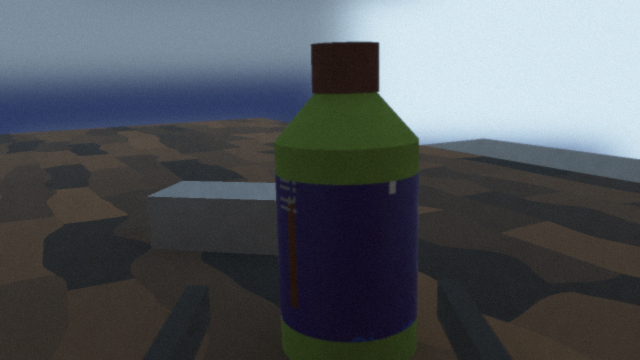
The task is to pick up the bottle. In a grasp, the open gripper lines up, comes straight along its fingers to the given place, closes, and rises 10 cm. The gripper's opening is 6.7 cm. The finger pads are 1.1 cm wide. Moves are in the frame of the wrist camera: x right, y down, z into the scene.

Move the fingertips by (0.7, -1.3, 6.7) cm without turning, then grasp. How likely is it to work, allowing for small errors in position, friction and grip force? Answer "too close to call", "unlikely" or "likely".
too close to call
